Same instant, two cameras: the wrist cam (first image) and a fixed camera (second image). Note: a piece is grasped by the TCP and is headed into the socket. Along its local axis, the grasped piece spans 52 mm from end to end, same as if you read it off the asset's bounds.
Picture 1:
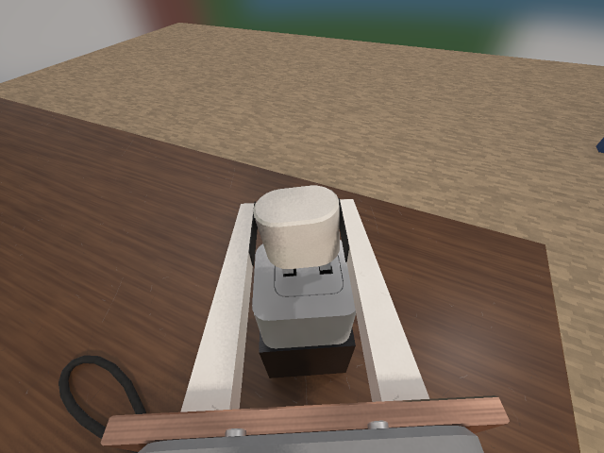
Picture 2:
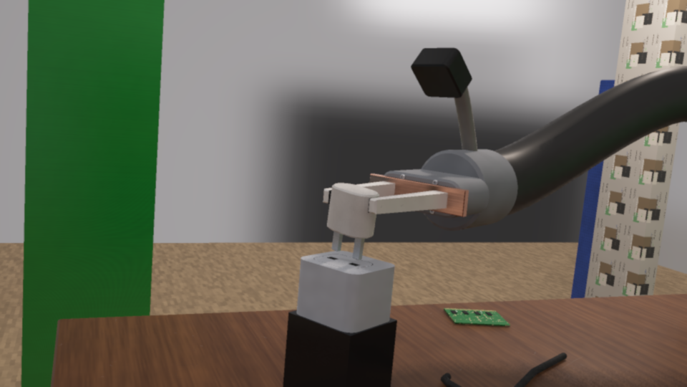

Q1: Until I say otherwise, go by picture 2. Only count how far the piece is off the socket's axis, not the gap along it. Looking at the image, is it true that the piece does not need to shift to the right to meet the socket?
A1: Yes
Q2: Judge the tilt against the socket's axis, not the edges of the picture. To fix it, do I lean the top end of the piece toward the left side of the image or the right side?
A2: Left side
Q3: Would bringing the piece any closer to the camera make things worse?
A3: No
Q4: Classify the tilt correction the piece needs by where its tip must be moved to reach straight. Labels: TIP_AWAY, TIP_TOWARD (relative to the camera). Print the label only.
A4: TIP_TOWARD
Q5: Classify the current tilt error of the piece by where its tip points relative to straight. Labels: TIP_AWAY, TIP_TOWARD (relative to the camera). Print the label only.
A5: TIP_AWAY
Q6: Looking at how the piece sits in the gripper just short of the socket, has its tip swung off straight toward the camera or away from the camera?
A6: Its tip has swung 5° away from the camera.
